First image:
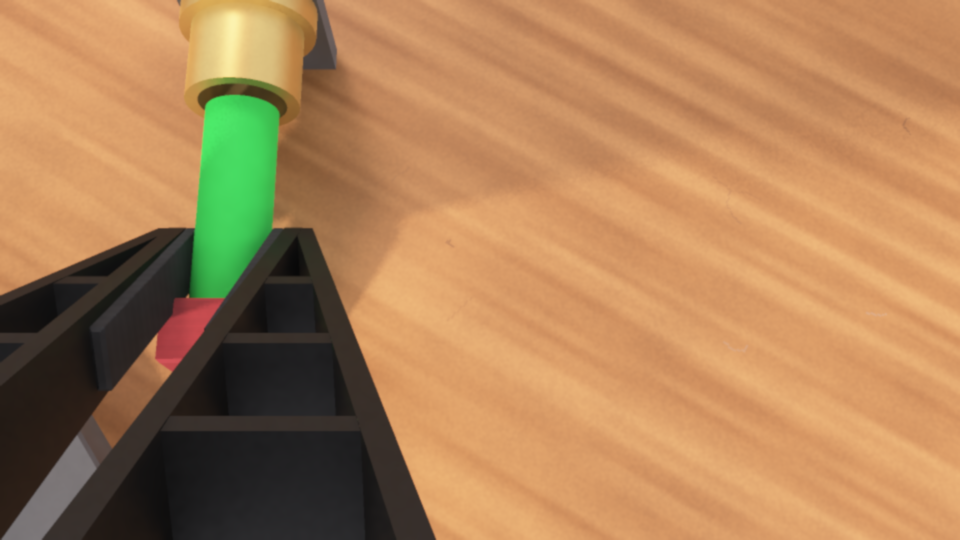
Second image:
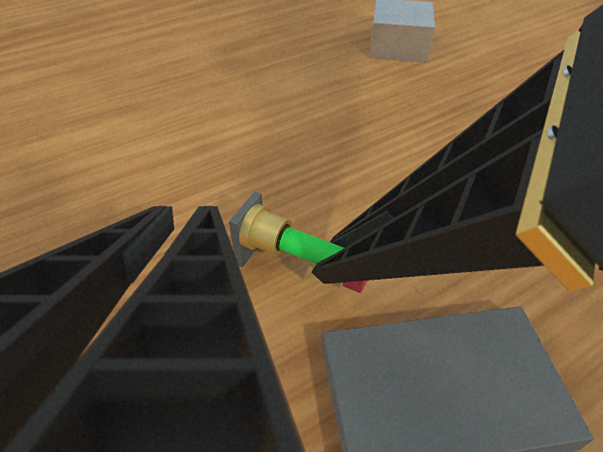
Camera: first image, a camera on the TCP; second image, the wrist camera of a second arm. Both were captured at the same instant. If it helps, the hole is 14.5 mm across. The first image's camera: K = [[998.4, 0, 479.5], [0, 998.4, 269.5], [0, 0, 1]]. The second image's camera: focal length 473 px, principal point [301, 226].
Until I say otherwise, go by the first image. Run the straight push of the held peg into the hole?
Yes. It's lined up and straight, so push it straight in.
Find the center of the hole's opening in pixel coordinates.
[242, 104]
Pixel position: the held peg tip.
[242, 111]
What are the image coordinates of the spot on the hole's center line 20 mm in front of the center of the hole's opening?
[233, 217]
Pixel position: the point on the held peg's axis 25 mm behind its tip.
[232, 255]
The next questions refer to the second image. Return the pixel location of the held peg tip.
[285, 238]
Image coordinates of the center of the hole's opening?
[282, 237]
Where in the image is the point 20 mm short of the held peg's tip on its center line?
[322, 252]
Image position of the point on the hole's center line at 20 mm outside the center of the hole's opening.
[319, 251]
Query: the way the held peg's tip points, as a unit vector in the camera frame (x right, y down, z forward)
[-0.89, -0.33, 0.30]
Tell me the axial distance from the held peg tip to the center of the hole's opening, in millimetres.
1 mm
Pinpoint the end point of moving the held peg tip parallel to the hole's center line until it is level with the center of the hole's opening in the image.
[282, 237]
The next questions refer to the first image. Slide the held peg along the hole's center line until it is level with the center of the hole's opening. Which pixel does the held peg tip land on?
[243, 105]
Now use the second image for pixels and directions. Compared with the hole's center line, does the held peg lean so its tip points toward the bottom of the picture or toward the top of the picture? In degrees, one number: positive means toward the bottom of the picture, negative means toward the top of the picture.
0
